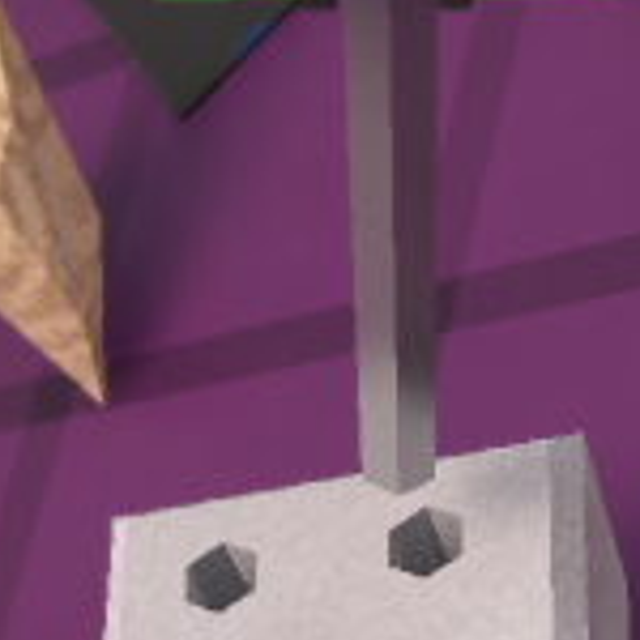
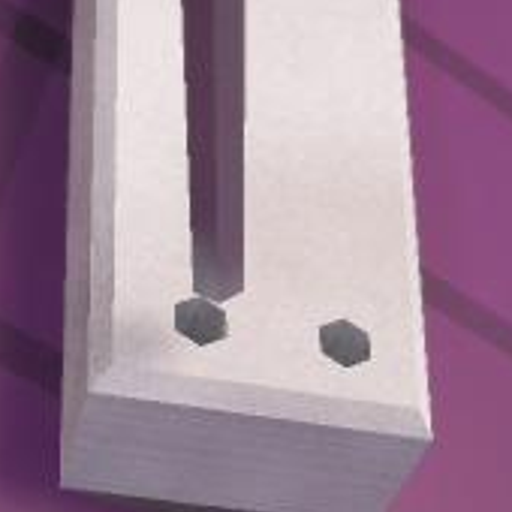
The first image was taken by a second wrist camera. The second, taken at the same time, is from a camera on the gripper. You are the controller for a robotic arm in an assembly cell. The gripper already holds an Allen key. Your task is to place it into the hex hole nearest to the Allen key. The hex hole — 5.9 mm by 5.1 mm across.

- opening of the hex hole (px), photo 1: [426, 542]
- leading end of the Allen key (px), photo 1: [398, 466]
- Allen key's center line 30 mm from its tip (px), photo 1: [391, 65]
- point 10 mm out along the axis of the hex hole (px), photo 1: [383, 440]
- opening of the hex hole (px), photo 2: [200, 320]
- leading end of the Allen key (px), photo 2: [218, 282]
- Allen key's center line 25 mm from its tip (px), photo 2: [214, 54]
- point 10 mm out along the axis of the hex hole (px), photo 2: [227, 248]
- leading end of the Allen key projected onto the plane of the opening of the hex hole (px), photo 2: [200, 328]
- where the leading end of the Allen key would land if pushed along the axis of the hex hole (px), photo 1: [425, 531]
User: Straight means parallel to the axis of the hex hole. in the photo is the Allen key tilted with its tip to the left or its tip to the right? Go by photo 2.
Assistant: right
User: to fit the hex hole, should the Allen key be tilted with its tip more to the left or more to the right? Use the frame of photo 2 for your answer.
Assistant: left
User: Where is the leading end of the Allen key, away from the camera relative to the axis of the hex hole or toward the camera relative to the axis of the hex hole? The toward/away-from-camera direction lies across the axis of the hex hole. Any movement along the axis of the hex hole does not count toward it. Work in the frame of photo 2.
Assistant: toward
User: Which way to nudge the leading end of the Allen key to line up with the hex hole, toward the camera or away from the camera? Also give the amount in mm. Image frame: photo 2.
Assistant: away, 0.8 mm
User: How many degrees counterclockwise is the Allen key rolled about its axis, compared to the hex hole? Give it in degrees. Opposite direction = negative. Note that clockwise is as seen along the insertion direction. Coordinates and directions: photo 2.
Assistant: 0
